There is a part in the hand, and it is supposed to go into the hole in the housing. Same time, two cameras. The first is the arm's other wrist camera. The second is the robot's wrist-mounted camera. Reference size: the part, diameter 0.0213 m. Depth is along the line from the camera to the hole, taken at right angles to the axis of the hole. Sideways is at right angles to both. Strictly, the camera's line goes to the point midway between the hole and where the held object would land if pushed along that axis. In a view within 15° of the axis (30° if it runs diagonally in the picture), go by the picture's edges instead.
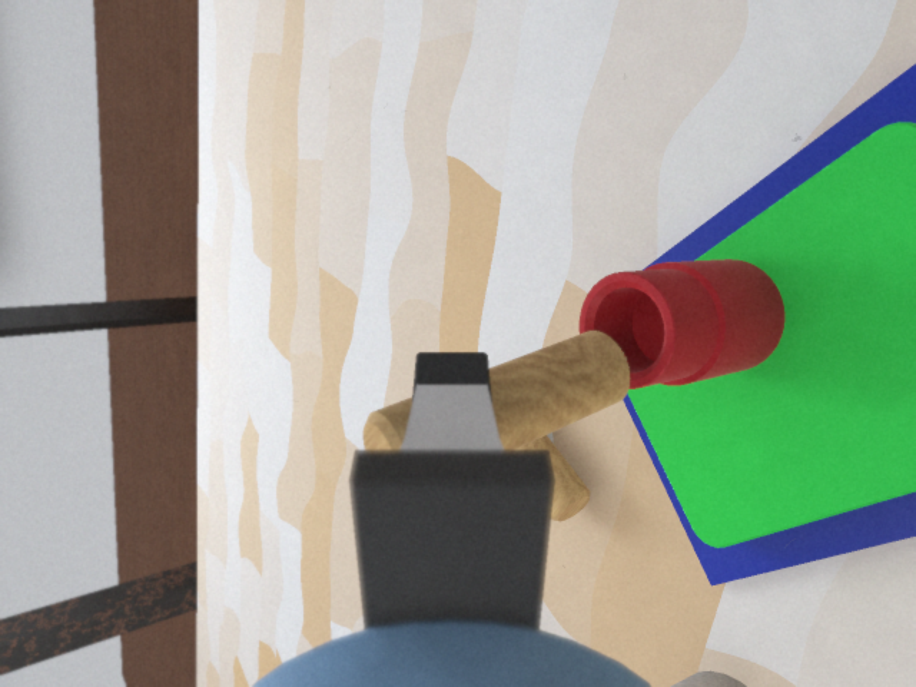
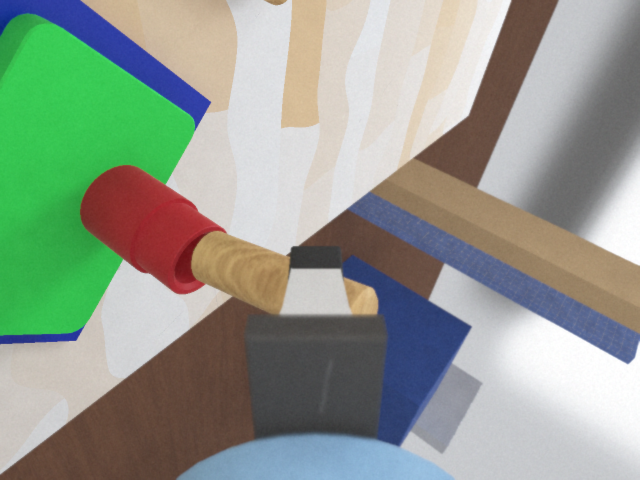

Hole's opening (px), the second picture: (200, 261)
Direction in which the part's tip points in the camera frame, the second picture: [-0.83, -0.28, 0.48]
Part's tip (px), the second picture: (208, 255)
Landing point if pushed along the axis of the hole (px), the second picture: (196, 247)
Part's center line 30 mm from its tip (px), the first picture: (522, 399)
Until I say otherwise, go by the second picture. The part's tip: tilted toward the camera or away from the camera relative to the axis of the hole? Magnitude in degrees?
Away, 9°
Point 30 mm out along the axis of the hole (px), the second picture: (253, 298)
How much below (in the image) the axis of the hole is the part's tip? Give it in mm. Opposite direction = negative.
-3.6
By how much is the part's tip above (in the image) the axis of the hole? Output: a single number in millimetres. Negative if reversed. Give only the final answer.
3.6
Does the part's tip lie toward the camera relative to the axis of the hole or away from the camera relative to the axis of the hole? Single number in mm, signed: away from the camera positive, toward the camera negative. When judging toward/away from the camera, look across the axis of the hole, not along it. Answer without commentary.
-8.4
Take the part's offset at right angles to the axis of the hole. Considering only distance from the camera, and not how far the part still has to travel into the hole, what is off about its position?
It is too close to the camera
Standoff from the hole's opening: 6.6 mm
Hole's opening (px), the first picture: (623, 331)
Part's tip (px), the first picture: (606, 365)
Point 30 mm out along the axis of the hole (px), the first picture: (548, 341)
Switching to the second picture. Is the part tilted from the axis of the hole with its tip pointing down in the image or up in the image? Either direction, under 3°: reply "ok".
Down
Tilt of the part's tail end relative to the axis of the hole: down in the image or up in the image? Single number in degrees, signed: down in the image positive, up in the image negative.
-10
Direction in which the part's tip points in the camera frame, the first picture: [0.83, -0.28, 0.48]
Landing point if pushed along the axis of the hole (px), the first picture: (621, 362)
